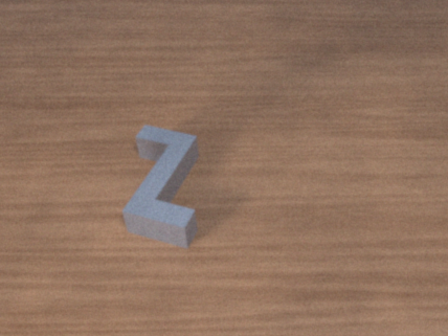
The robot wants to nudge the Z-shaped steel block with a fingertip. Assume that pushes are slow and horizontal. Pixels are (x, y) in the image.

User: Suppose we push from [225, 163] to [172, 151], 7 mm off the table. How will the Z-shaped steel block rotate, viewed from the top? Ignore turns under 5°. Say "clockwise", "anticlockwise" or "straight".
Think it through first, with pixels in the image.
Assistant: In the image, it goes mostly left.
The center of mass is at [164, 181].
The push's line passes above the center of mass.
Pushing left, above the center of mass, turns it counterclockwise.
Answer: anticlockwise
